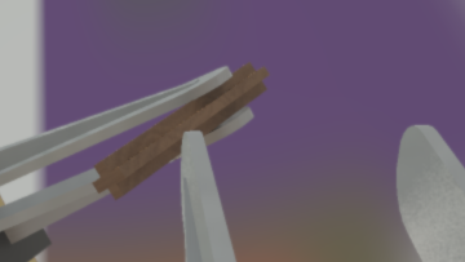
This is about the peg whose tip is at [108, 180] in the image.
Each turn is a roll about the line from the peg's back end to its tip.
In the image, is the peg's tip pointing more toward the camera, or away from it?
Toward
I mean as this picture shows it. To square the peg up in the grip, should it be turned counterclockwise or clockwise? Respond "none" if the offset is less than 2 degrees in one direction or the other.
Clockwise
